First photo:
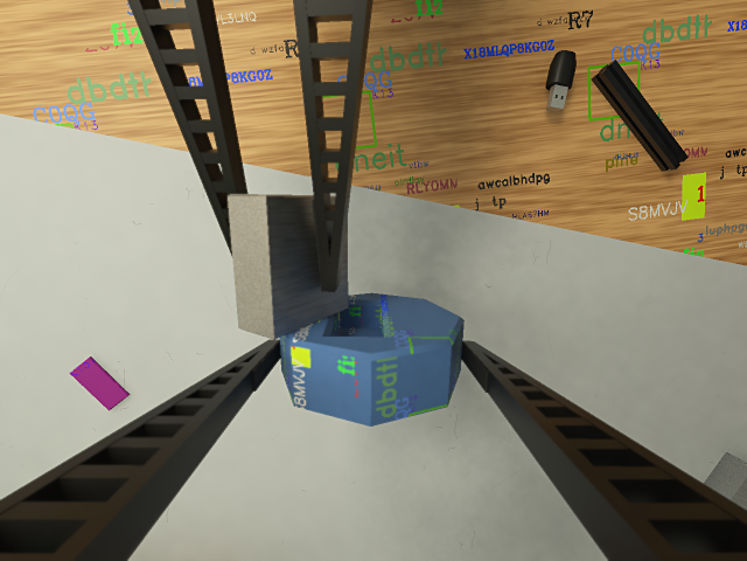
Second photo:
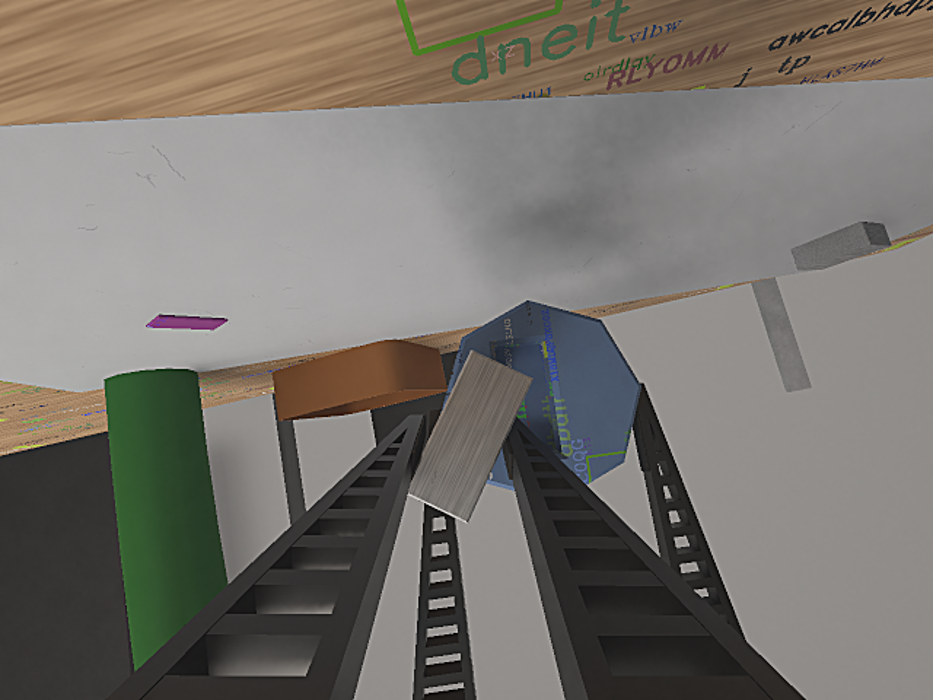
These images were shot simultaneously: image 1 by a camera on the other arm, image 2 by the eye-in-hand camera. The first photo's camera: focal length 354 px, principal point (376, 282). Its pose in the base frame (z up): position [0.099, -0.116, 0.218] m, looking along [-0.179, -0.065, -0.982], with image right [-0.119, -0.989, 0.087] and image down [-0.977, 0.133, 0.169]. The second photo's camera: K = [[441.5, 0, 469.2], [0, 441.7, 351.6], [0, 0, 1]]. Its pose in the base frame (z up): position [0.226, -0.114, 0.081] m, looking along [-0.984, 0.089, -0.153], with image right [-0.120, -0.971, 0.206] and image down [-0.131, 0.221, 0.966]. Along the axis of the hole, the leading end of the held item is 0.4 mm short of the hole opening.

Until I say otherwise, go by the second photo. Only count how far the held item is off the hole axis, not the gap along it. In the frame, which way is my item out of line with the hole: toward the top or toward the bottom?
bottom
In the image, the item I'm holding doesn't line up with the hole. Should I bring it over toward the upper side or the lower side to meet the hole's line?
upper
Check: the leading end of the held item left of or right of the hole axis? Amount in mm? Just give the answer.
Left, 22.6 mm
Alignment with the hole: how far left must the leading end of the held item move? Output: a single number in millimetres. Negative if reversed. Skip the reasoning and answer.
-22.6
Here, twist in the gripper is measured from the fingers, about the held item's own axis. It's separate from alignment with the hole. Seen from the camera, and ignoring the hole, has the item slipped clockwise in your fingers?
Yes
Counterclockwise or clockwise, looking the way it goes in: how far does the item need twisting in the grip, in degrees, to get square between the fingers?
counterclockwise, 25 degrees
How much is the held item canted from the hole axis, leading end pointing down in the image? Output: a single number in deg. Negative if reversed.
0
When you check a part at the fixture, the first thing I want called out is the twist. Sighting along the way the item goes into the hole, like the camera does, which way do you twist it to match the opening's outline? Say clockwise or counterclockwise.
counterclockwise
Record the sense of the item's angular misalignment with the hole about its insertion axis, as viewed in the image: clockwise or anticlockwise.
clockwise
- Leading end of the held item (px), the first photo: (298, 318)
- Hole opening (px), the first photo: (358, 315)
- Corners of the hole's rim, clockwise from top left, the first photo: (339, 300), (381, 300), (384, 334), (328, 334)
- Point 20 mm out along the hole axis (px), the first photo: (358, 267)
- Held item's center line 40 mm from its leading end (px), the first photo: (293, 214)
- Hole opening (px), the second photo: (528, 399)
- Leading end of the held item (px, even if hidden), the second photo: (467, 423)
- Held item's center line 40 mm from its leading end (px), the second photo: (469, 433)
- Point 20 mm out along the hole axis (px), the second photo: (537, 400)
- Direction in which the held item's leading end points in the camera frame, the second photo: [-0.01, 0.10, 1.00]
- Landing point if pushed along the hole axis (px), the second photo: (467, 423)
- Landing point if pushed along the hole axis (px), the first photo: (298, 319)
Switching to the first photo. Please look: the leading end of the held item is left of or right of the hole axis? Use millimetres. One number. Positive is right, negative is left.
-24.1
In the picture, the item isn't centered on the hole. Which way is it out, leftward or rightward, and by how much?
Leftward, 24.1 mm
